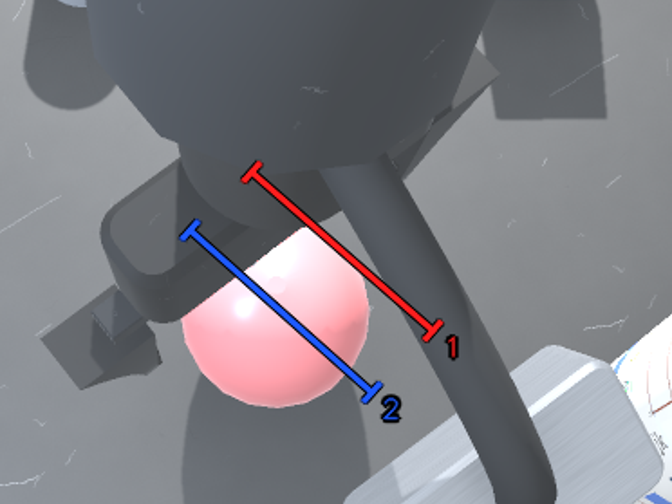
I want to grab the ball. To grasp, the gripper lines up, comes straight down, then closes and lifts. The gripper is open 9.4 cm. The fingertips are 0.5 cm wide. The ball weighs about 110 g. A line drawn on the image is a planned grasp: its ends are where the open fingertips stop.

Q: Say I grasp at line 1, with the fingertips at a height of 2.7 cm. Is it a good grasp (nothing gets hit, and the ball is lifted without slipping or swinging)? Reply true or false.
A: false
